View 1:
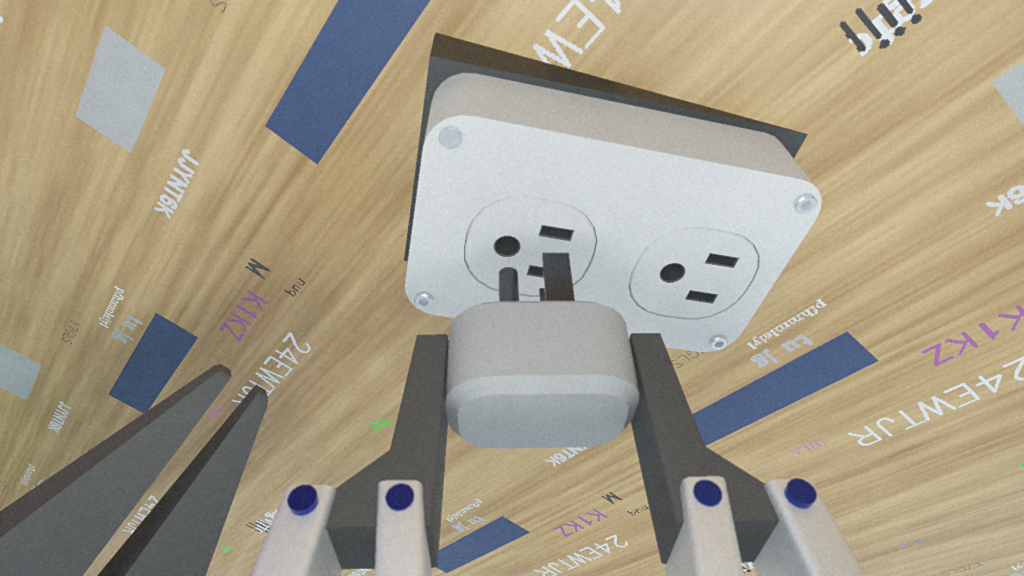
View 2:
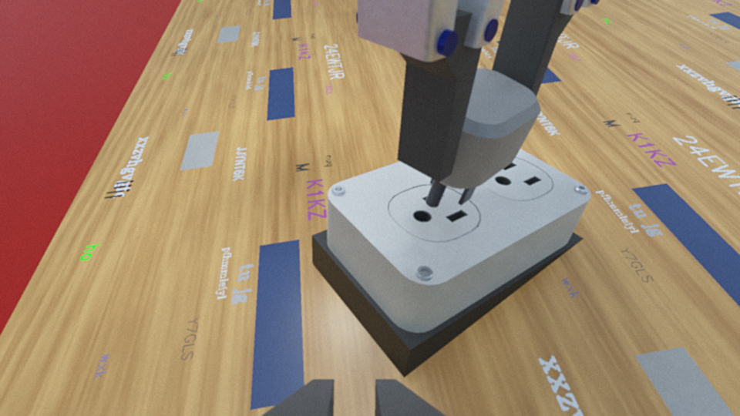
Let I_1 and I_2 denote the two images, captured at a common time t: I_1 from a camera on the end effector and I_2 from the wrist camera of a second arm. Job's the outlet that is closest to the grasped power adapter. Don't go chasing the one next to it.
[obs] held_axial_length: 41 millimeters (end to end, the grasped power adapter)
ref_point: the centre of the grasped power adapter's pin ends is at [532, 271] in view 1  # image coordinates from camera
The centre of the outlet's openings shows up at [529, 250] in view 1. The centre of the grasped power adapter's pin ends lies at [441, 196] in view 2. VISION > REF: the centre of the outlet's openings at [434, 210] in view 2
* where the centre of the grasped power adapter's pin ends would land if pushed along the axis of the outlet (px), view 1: [530, 254]
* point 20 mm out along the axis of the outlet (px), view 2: [444, 164]
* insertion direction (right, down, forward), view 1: [-0.02, -0.65, 0.76]
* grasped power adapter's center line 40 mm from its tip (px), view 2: [484, 95]
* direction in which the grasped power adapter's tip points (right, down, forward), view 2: [-0.19, 0.70, 0.69]
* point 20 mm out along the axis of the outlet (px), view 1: [534, 303]
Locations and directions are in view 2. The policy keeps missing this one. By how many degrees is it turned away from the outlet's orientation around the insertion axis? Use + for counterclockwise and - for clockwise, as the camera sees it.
11.4°
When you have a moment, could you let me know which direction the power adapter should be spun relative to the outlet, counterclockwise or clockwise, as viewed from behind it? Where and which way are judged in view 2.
Clockwise
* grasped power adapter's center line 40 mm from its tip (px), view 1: [542, 420]
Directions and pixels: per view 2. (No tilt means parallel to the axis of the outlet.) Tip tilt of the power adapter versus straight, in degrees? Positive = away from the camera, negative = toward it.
+3.8°
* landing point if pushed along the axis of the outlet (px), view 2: [438, 212]
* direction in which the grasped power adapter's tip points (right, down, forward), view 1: [-0.03, -0.76, 0.65]
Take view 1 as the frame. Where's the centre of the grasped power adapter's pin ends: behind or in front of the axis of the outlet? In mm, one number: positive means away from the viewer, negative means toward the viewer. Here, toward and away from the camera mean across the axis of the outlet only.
1.4
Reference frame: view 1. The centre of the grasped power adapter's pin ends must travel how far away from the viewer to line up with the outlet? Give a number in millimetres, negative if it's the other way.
-1.4
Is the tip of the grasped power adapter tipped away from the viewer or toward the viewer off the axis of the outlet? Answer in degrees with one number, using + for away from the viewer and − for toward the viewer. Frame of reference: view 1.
-8.6
